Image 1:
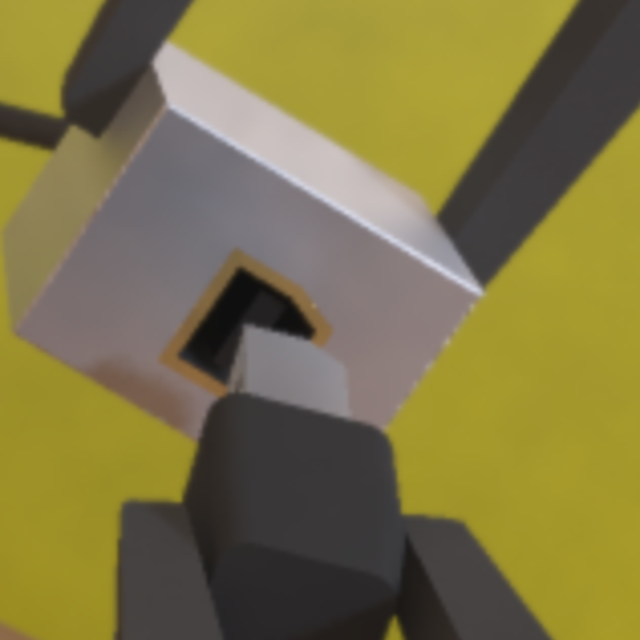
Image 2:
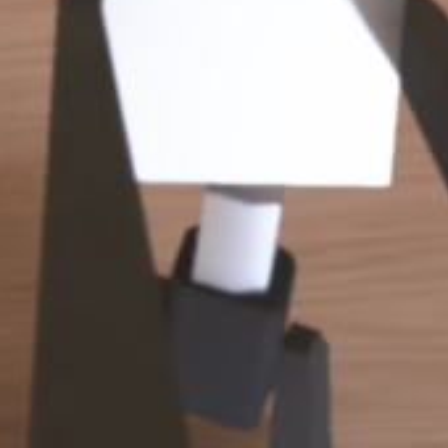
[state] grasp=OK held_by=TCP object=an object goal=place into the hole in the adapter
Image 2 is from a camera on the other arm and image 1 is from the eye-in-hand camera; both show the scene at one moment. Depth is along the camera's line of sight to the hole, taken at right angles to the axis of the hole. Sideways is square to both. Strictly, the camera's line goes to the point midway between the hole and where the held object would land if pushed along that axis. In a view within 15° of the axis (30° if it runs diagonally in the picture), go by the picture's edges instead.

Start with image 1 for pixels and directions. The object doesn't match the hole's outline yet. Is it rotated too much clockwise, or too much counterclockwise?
It's rotated too much counterclockwise.
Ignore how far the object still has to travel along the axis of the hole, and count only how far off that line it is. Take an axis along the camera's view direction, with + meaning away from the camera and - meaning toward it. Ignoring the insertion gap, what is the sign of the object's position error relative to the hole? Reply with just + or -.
+
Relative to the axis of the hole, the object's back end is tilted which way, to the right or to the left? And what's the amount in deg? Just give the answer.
Left, 8 deg
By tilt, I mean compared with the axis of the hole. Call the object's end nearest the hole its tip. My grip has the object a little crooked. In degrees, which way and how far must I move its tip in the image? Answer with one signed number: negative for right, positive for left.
8°
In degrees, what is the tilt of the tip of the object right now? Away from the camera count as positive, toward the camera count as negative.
-3°
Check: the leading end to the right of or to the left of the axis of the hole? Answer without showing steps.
Right
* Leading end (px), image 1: (282, 385)
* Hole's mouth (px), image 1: (251, 337)
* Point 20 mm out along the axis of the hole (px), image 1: (292, 450)
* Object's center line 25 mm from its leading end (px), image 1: (292, 581)
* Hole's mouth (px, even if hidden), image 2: (237, 117)
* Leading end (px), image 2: (249, 175)
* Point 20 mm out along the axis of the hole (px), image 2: (226, 289)
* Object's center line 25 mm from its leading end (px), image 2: (220, 357)
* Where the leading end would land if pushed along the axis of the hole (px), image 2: (253, 117)
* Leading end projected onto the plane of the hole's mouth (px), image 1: (268, 350)
